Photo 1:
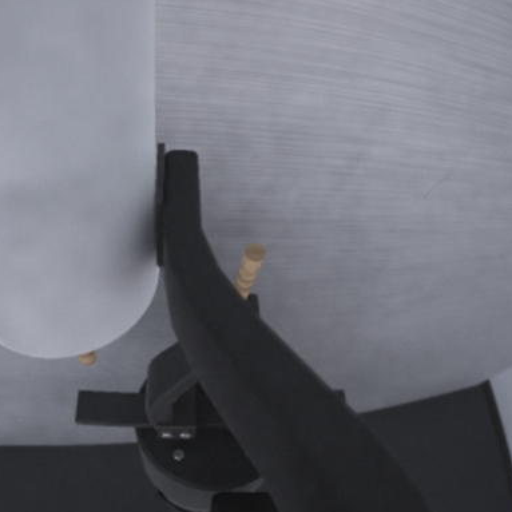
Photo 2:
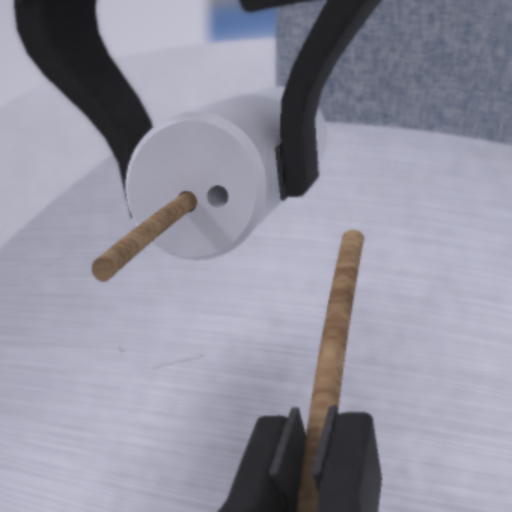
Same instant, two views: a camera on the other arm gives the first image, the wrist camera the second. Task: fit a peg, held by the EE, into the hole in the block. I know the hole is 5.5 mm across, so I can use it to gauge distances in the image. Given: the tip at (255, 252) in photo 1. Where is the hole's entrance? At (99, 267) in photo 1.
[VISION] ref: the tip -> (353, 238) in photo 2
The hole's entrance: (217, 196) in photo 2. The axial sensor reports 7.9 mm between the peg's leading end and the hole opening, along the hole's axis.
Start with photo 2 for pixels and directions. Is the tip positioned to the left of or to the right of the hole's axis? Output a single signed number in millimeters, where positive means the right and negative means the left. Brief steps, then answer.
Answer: Tip at (353, 238), hole at (217, 196)
Gap along the axis ≈ 7.9 mm
Pushed straight in, it lands at (359, 226)
Its miss has a component of 134.5 px to the right
Scale that way ≈ 4.21 px/mm
Offset = 134.5 / 4.21 = 31.9 mm
Final answer: 31.9

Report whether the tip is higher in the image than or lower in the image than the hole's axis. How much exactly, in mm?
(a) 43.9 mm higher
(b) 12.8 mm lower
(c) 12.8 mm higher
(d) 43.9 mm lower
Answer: b

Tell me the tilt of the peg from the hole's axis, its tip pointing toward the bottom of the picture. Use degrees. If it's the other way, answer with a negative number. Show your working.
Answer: Tip at (353, 238)
50 mm back along its center line: (320, 441)
If it were straight, that would be at (293, 368)
The difference has a component of 85.7 px toward the bottom of the picture
At about 5.62 px/mm, that's 85.7 / 5.62 = 15.2 mm
Its back end leans asin(15.2 / 50) = 18° that way, so its tip points toward the top of the picture
Final answer: -18

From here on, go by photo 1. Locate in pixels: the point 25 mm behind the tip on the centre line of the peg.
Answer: (241, 288)

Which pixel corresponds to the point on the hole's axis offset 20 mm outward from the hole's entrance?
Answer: (110, 322)

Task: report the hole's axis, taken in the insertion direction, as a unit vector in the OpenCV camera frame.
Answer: [0.06, -0.68, -0.73]

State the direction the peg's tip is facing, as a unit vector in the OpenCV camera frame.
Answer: [0.05, -0.43, -0.90]

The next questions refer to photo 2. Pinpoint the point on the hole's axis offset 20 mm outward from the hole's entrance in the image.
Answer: (180, 226)

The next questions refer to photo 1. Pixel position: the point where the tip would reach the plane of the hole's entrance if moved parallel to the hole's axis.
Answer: (259, 228)

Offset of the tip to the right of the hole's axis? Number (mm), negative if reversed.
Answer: 32.3

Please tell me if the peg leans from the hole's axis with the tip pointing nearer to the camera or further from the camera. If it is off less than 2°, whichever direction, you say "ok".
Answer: Nearer
